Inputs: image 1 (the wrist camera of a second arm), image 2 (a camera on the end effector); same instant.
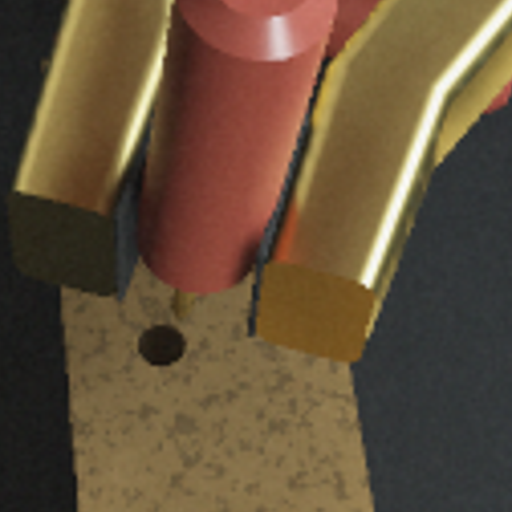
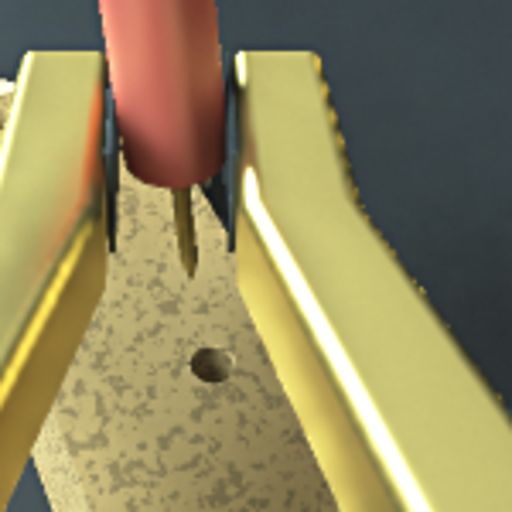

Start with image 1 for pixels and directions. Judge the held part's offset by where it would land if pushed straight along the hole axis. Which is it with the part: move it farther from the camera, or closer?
Move it farther from the camera, 3 mm.
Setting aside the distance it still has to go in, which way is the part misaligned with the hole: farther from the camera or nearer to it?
Nearer
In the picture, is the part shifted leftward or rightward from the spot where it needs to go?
It's shifted rightward.
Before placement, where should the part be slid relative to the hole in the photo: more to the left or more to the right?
It should be slid more to the left.
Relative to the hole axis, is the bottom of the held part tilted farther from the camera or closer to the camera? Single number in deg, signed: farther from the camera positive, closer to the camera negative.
6
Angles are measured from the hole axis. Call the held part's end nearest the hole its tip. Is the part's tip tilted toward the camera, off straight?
No.
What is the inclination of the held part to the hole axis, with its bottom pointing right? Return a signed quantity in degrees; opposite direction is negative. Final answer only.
-4
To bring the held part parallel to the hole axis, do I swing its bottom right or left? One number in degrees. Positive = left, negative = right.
-4
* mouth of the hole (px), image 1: x=160, y=344
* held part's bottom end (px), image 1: x=179, y=319
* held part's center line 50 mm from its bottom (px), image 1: x=246, y=35
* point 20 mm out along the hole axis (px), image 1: x=164, y=241
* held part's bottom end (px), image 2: x=191, y=279
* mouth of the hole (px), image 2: x=212, y=363
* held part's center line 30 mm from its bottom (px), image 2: x=164, y=60
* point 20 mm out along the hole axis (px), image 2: x=216, y=244
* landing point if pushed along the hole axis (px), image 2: x=191, y=344
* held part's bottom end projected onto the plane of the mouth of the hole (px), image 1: x=176, y=373
